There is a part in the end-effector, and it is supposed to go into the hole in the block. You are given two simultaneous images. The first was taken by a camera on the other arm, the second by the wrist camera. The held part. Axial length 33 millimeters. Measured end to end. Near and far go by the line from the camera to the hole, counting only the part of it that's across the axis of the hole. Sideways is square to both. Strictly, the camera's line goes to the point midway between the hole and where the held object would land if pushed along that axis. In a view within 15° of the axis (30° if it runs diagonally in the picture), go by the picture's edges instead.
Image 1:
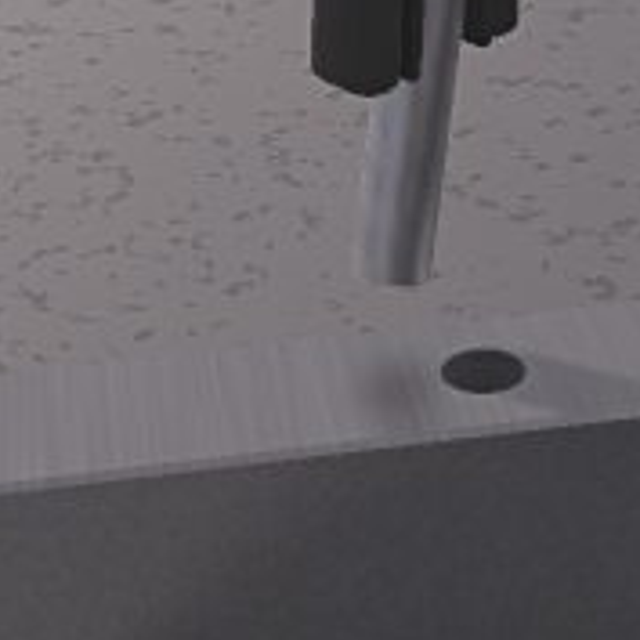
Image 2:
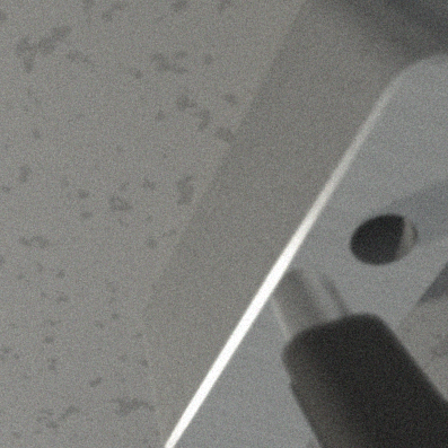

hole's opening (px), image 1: (483, 370)
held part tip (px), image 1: (390, 273)
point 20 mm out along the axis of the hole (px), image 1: (477, 197)
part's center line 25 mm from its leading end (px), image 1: (419, 45)
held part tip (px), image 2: (305, 297)
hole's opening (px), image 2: (383, 240)
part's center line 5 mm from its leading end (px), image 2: (314, 316)
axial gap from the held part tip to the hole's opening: 6.9 mm
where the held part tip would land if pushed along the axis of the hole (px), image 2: (289, 263)
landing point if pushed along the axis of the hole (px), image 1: (393, 331)
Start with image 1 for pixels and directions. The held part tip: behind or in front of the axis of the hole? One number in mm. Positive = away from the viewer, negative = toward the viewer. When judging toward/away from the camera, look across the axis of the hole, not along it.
8.8
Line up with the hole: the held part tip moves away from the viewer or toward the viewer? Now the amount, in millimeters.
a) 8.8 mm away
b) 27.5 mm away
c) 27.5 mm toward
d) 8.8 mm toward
d
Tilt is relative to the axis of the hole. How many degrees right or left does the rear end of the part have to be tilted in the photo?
9° left.
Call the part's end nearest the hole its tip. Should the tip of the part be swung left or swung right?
It should be swung right.
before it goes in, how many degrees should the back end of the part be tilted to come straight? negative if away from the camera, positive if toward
+12°
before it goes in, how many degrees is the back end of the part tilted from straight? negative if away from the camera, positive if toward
-12°
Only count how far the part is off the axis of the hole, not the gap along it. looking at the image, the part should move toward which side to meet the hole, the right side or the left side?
the right side
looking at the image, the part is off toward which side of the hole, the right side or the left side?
the left side
